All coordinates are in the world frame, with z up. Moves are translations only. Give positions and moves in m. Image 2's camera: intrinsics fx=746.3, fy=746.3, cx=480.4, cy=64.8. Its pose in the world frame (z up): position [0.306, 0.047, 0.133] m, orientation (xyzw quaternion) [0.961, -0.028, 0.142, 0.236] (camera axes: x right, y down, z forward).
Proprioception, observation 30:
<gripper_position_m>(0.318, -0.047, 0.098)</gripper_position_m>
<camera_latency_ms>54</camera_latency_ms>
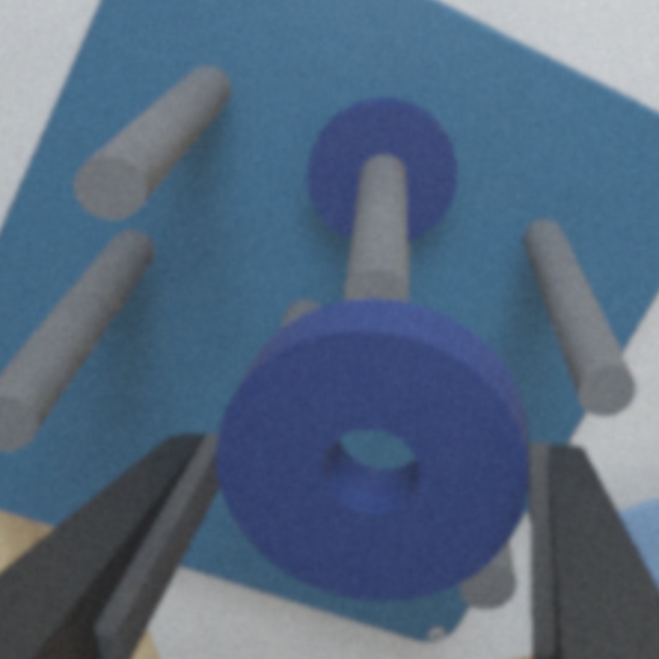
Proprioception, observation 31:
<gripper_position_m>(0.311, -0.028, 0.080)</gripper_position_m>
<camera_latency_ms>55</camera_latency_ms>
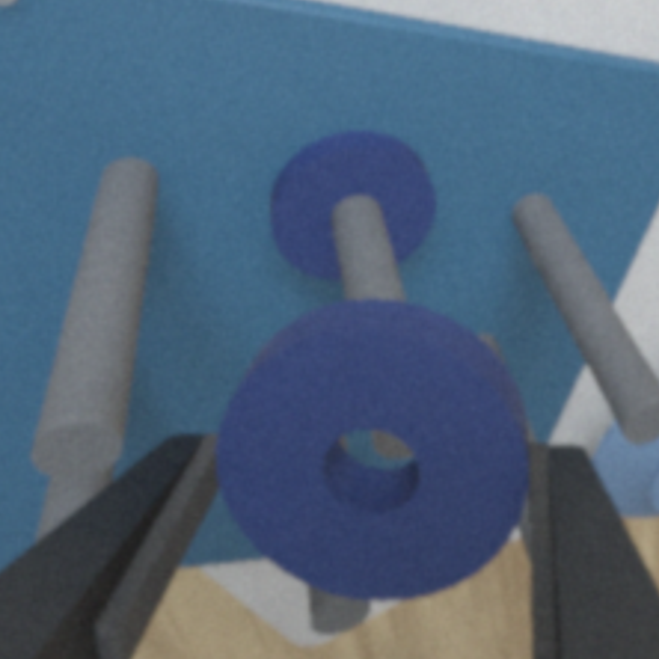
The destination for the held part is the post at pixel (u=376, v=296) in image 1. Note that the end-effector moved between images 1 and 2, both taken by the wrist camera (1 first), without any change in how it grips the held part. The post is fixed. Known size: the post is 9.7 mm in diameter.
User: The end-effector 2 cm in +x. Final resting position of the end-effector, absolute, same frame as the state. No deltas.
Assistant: (0.331, -0.028, 0.080)

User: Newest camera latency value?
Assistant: 55 ms
